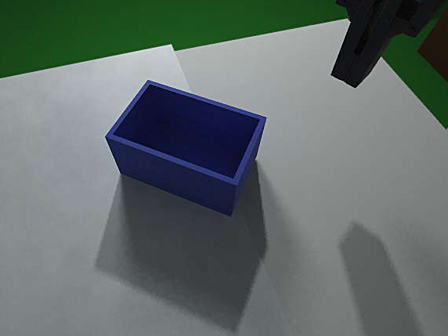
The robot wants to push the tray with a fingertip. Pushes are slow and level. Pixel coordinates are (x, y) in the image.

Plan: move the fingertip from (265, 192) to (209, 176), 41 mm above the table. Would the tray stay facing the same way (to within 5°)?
No.
